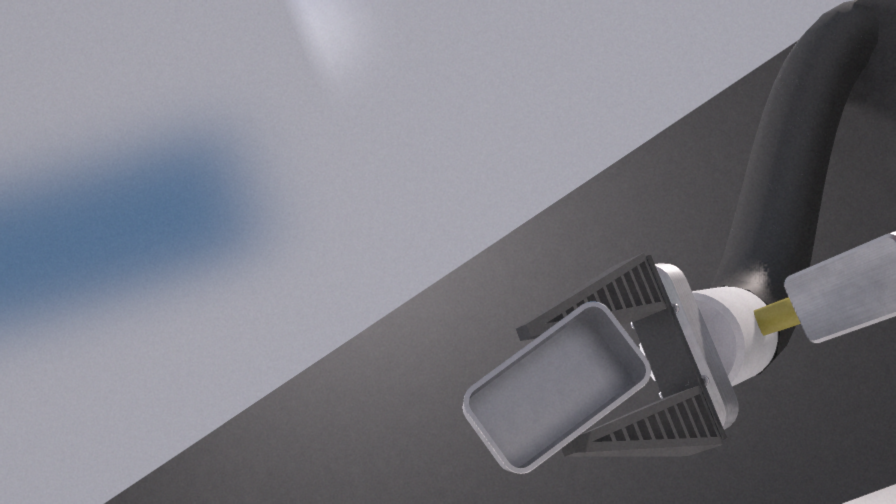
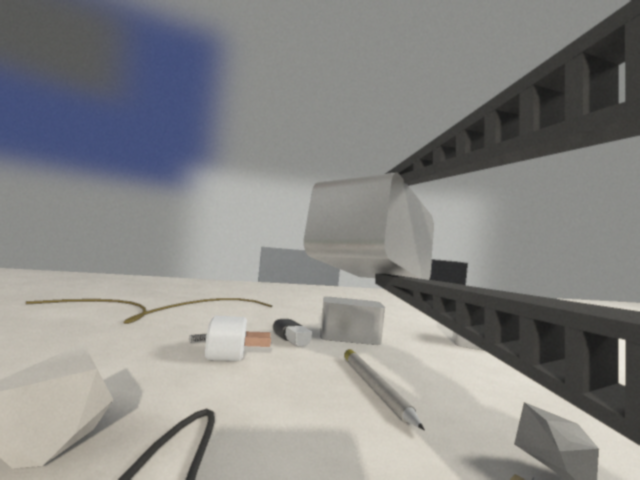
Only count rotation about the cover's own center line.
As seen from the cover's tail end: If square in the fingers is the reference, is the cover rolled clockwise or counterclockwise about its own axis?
clockwise
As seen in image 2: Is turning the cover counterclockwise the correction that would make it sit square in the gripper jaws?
yes
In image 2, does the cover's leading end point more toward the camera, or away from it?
away
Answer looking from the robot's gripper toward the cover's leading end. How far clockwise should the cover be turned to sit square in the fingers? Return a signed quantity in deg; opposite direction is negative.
-16
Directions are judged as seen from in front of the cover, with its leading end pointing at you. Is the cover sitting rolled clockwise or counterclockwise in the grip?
counterclockwise
